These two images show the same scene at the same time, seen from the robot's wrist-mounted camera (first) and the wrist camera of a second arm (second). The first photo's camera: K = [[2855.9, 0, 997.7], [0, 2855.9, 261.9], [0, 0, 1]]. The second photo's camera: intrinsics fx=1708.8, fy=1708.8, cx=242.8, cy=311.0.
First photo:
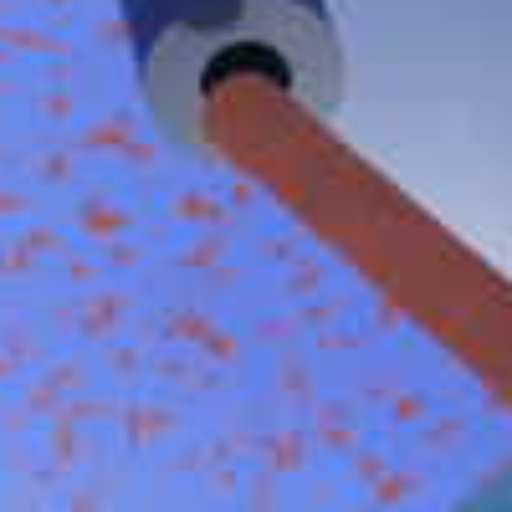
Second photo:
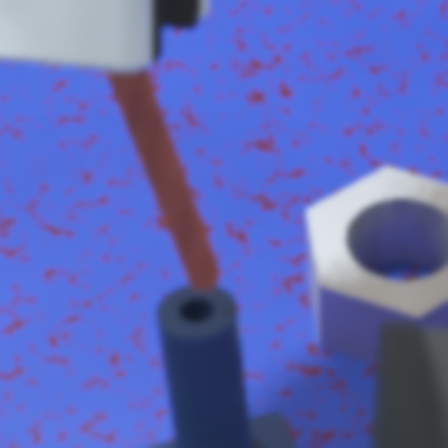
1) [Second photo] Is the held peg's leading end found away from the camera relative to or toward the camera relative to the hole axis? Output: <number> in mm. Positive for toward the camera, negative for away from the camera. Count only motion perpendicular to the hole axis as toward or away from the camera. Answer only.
0

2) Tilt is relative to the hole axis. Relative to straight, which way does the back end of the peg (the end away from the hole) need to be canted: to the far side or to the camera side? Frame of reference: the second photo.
Far side

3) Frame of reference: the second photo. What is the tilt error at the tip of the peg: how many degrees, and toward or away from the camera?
17.3° away from the camera

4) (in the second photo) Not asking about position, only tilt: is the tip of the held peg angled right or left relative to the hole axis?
Right

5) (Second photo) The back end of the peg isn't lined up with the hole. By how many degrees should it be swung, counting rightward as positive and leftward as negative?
+7.8°
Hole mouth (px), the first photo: (246, 80)
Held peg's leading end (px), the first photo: (240, 111)
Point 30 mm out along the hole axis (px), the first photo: (336, 358)
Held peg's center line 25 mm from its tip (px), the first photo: (467, 306)
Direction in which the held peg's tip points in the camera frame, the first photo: [-0.64, -0.44, 0.63]
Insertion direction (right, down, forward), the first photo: [-0.36, -0.53, 0.77]
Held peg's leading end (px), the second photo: (204, 275)
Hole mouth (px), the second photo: (196, 310)
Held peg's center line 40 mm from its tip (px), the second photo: (138, 105)
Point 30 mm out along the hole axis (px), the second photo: (174, 139)
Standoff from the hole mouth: 6 mm
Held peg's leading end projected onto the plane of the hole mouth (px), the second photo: (208, 306)
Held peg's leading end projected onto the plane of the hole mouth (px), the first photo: (225, 63)

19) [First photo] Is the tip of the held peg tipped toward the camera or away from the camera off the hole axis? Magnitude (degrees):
Toward, 2.8°

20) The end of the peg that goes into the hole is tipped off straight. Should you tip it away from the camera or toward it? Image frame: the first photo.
away

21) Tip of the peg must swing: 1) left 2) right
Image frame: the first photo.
2

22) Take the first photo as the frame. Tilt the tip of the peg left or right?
Right
